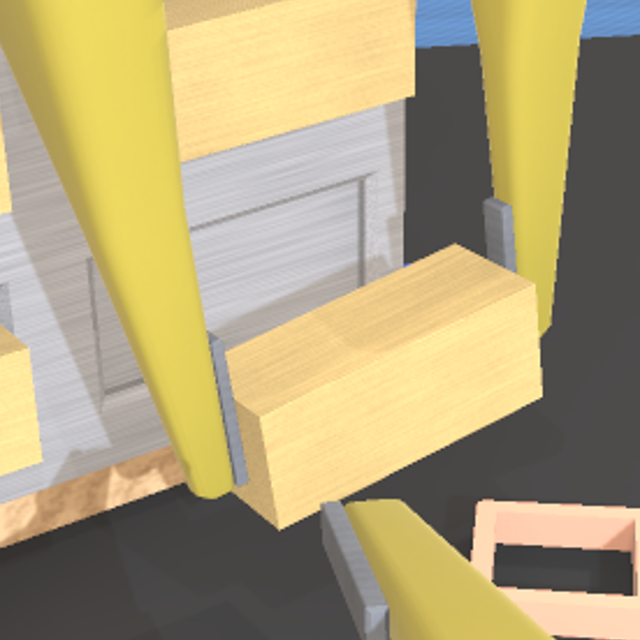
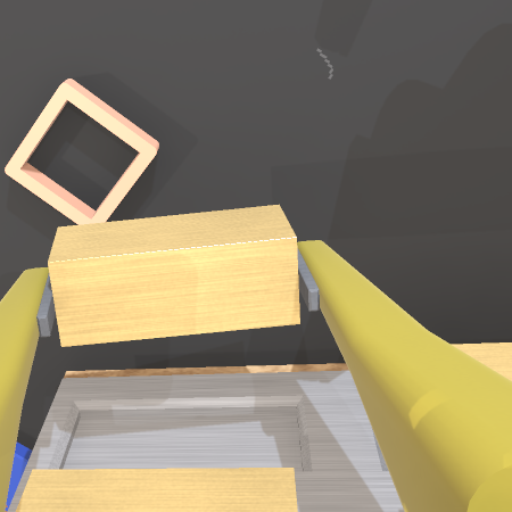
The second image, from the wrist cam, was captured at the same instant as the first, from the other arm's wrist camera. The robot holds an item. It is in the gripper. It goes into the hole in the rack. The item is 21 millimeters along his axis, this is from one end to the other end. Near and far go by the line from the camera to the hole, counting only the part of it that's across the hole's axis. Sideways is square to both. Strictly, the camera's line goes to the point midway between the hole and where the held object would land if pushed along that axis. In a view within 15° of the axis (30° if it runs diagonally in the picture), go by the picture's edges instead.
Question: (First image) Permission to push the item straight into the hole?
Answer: No. Turn the item 7 degrees clockwise, as seen from its tail end. Then push it straight in.
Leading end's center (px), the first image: (334, 359)
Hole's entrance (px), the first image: (241, 290)
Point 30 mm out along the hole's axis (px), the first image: (331, 347)
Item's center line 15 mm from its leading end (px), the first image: (385, 392)
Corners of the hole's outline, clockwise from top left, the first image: (96, 265), (370, 182), (371, 312), (109, 400)
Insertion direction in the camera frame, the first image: [-0.44, -0.43, 0.79]
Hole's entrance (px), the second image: (180, 432)
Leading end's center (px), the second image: (177, 313)
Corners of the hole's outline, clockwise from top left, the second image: (78, 404), (296, 399), (303, 466), (55, 468)
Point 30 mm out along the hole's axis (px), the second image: (170, 329)
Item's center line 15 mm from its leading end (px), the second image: (172, 256)
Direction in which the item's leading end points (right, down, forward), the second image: [0.11, 0.93, 0.35]
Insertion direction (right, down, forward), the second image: [0.11, 0.93, 0.35]
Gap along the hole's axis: 34 mm
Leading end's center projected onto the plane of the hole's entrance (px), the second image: (189, 432)
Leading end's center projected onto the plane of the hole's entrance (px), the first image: (230, 292)
